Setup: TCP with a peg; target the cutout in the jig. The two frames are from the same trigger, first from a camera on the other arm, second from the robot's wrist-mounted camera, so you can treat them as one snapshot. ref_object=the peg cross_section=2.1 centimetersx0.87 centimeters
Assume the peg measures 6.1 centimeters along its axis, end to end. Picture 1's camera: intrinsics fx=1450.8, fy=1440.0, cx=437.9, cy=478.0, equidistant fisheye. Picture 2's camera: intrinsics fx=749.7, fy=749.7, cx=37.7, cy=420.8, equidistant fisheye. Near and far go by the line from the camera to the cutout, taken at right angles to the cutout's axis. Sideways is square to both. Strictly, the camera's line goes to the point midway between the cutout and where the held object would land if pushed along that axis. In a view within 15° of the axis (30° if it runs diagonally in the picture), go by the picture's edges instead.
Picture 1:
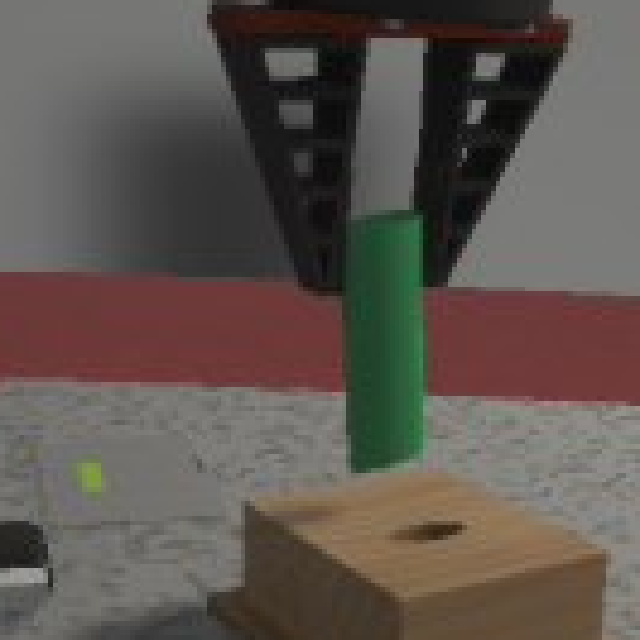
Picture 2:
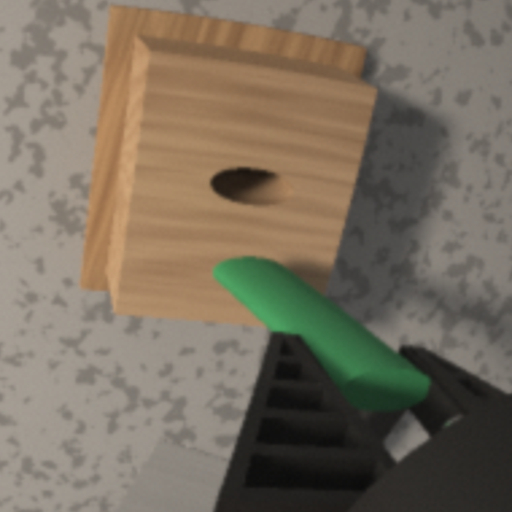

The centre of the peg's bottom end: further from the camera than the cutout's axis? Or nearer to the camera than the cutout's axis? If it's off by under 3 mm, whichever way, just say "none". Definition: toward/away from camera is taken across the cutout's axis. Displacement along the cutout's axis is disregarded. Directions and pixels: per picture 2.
Further
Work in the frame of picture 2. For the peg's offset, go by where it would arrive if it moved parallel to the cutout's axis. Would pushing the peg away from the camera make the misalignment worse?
Yes
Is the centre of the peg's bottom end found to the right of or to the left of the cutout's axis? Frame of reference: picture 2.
Left
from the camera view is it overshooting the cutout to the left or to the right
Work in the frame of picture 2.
to the left
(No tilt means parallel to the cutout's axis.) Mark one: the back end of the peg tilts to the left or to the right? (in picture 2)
right
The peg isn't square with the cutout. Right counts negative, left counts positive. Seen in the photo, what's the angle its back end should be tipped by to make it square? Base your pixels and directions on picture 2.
12°
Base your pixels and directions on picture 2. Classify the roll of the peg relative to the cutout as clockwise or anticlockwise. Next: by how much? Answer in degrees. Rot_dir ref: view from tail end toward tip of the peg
0°
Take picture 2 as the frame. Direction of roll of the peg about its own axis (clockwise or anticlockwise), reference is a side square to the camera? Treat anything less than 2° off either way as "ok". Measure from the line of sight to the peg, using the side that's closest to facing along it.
Anticlockwise
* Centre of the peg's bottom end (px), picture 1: (386, 457)
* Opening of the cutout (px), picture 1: (425, 532)
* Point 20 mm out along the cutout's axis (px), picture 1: (429, 452)
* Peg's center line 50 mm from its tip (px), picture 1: (381, 266)
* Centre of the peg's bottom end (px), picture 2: (251, 273)
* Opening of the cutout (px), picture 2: (252, 186)
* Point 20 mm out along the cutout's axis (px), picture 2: (274, 216)
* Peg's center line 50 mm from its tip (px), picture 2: (356, 362)
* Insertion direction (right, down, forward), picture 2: [0.00, -0.61, 0.79]
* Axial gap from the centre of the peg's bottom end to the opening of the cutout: 13.5 mm
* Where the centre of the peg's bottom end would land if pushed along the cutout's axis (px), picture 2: (238, 250)
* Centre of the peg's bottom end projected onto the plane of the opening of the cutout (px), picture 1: (385, 509)
